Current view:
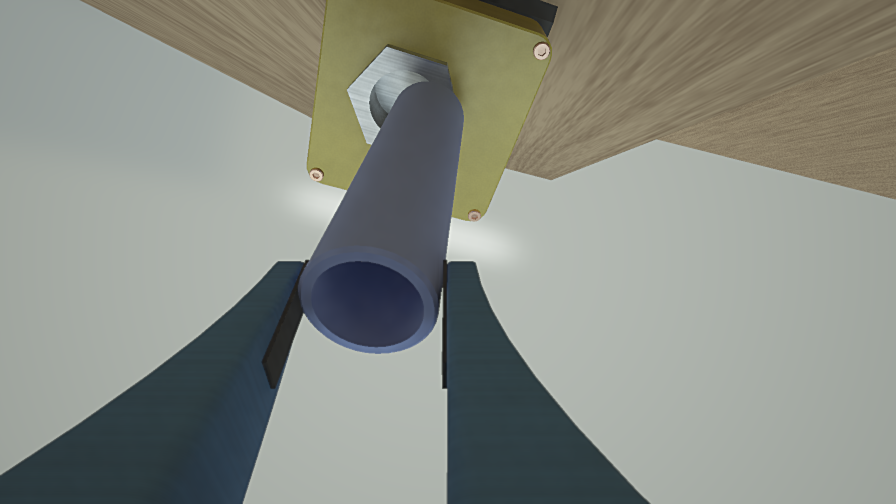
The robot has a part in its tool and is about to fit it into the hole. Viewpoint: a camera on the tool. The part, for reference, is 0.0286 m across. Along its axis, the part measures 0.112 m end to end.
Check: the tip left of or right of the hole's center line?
Right
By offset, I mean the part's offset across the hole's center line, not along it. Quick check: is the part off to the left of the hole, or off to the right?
It's off to the right.
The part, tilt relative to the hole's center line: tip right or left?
Right
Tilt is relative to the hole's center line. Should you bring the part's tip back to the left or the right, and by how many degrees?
The left, 4°
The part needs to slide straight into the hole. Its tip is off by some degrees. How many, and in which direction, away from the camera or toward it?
3 degrees, away from the camera.
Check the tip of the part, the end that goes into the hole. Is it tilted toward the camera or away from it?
Away from it
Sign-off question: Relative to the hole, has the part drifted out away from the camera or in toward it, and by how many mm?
In toward the camera, 2.2 mm
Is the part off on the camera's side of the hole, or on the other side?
the camera's side
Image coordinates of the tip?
(428, 118)
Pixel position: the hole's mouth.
(404, 106)
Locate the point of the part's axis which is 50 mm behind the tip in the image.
(410, 172)
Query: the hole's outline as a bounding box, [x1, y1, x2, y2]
[369, 70, 439, 139]
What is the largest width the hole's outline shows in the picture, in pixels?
72 px
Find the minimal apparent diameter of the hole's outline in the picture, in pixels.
67 px
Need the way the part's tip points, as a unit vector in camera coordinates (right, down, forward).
[0.07, -0.57, 0.82]
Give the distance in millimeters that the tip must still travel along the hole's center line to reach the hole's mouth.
12.1 mm
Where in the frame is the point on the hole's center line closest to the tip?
(402, 118)
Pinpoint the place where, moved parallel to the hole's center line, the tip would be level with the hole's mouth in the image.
(429, 106)
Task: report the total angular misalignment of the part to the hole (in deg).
5°
